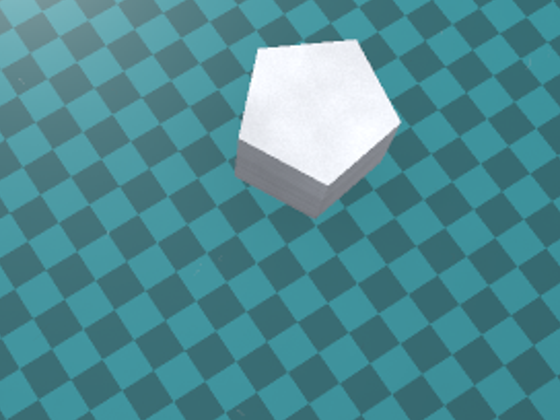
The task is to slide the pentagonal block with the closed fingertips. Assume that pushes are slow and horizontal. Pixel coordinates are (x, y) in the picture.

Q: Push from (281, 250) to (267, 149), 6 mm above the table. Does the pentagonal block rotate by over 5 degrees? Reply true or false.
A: true
